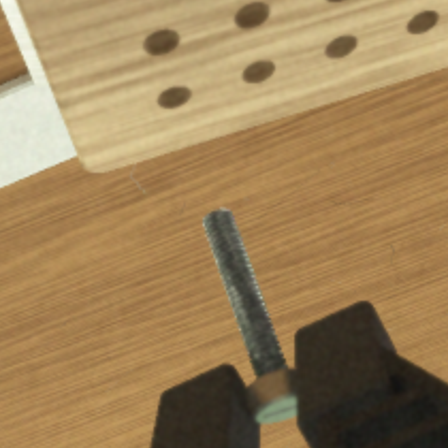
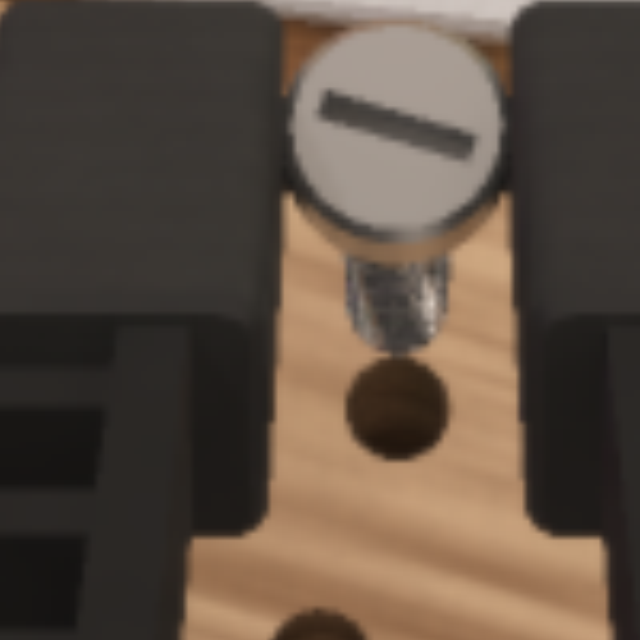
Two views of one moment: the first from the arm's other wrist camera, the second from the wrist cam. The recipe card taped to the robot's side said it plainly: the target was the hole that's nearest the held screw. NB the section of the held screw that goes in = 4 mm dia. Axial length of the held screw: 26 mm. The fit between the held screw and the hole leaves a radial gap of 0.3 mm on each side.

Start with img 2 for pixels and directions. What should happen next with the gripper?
It's lined up and straight, so slide it straight in.
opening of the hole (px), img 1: (174, 97)
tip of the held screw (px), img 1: (217, 216)
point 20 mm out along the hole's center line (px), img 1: (219, 226)
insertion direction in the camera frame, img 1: [-0.31, -0.84, 0.44]
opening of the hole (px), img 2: (397, 408)
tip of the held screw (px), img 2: (397, 306)
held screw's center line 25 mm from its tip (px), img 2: (396, 134)
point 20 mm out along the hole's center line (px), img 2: (398, 304)
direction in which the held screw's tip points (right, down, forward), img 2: [0.00, 0.37, 0.93]
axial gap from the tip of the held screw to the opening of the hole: 18 mm
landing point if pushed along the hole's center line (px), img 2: (397, 402)
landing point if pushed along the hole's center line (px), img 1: (175, 98)
